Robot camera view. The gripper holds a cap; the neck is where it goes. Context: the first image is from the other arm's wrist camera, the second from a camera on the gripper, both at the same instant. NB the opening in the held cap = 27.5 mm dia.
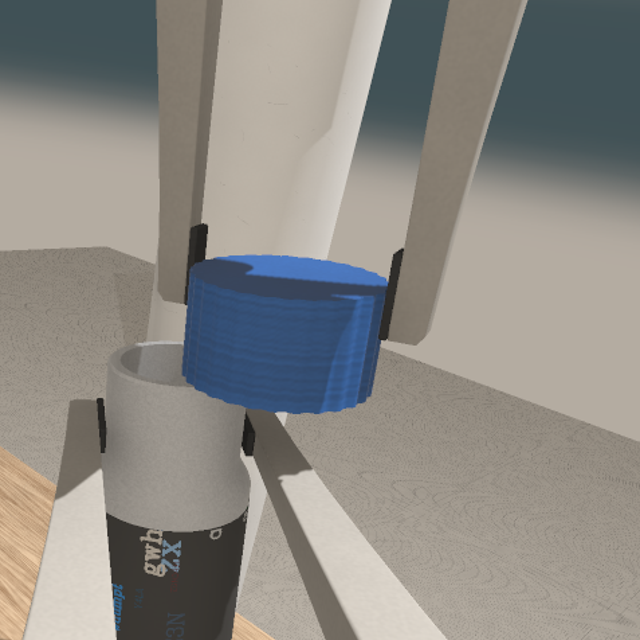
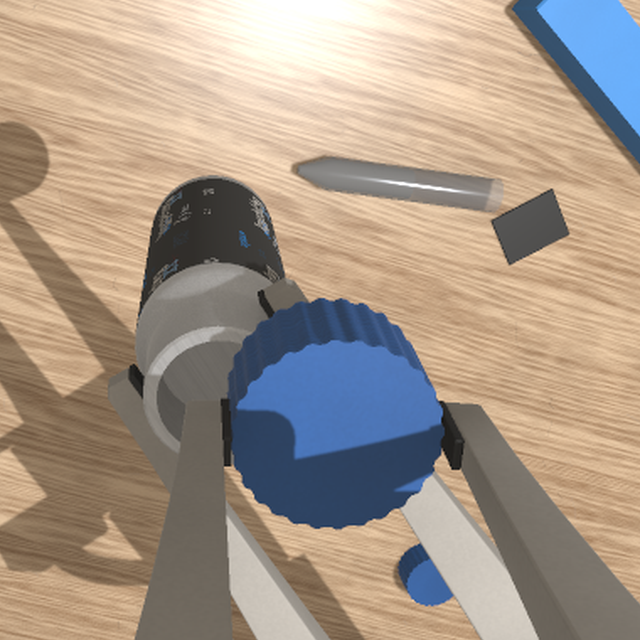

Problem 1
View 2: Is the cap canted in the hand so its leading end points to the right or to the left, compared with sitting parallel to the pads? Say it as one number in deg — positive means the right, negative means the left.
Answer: 0

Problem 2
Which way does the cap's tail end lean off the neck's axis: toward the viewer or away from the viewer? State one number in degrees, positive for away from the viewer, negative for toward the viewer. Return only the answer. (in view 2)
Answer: 0
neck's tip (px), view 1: (178, 362)
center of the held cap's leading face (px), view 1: (274, 377)
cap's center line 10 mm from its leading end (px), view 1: (281, 324)
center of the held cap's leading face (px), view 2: (323, 388)
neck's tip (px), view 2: (219, 399)
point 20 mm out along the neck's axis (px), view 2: (221, 454)
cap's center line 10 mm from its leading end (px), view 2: (330, 414)
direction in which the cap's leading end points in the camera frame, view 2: [0.03, -0.42, 0.91]
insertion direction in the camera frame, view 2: [0.03, -0.42, 0.91]
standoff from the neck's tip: 0.1 mm
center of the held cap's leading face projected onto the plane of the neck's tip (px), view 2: (323, 388)
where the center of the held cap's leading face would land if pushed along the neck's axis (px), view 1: (274, 378)
